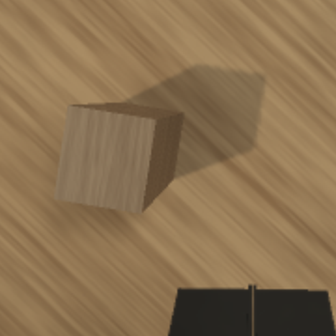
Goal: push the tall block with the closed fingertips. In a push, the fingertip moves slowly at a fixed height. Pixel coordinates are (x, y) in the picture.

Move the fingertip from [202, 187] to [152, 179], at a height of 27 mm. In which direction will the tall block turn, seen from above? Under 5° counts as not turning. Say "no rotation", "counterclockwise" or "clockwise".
clockwise

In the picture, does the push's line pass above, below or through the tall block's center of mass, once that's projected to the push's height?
Below it

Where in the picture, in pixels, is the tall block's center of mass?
[129, 148]
